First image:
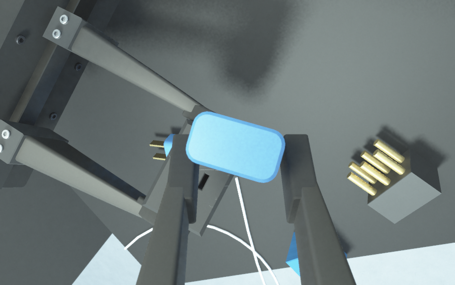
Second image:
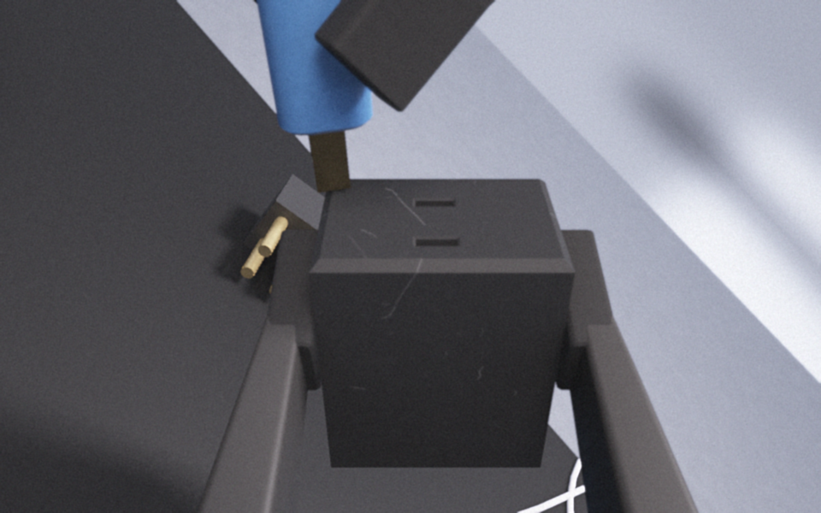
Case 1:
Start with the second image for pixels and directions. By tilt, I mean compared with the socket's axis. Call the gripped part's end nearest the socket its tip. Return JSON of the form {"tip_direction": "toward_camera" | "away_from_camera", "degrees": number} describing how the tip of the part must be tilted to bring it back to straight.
{"tip_direction": "toward_camera", "degrees": 6}

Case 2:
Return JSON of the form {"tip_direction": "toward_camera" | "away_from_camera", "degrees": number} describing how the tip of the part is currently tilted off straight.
{"tip_direction": "away_from_camera", "degrees": 6}

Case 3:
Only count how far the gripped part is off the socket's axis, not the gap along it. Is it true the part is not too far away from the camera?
No

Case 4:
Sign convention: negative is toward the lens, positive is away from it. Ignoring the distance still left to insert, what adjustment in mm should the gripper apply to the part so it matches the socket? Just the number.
-17.7

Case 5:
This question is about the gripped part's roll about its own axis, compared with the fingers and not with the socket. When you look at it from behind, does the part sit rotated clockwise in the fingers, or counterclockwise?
clockwise

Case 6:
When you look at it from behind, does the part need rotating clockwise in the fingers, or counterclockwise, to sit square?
counterclockwise

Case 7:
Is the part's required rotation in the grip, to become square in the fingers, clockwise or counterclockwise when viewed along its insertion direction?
Counterclockwise

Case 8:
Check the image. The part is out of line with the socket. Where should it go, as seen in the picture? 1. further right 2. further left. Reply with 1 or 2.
1

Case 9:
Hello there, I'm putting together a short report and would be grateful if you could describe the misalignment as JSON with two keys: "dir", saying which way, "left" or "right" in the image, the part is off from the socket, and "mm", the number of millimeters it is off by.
{"dir": "left", "mm": 19.1}

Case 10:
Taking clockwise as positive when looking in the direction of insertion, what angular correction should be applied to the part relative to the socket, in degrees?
12°

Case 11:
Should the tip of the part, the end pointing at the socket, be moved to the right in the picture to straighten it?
No

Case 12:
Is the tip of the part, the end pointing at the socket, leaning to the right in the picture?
Yes

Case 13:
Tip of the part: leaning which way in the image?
Right
